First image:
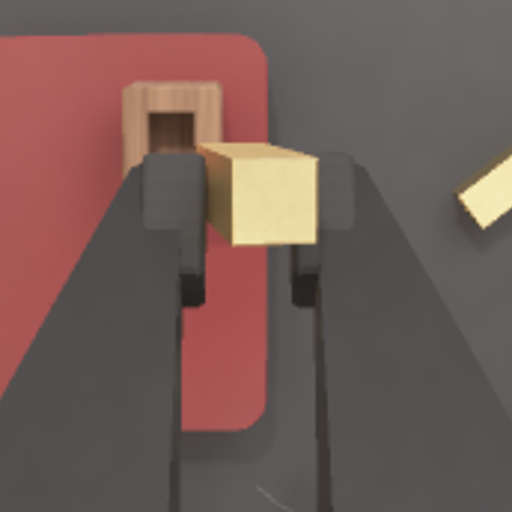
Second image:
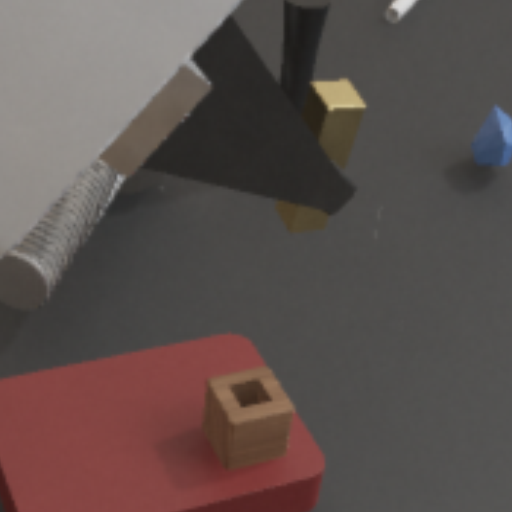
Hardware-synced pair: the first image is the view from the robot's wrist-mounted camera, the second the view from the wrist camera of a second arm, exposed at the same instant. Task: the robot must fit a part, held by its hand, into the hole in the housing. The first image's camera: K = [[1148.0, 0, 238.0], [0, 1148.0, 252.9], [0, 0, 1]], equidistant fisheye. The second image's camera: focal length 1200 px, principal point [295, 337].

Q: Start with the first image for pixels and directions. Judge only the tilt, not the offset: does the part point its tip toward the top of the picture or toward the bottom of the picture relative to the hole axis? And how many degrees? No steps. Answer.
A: down, 3.1°
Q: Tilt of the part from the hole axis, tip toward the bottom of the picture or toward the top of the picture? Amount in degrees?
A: down, 3.1°
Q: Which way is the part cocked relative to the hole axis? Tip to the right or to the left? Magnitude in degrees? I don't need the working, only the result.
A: left, 8.1°
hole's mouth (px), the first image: [171, 135]
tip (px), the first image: [229, 176]
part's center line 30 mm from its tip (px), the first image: [273, 200]
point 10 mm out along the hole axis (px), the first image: [167, 141]
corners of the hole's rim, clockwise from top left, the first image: [146, 111], [195, 111], [195, 159], [147, 159]
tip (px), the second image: [299, 219]
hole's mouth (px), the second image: [250, 393]
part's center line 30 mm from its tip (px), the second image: [336, 98]
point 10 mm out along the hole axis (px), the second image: [254, 361]
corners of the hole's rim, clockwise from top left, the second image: [227, 385], [258, 378], [272, 400], [241, 407]
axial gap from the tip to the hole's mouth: 57.2 mm
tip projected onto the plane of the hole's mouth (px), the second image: [269, 420]
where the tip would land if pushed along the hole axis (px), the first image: [232, 132]
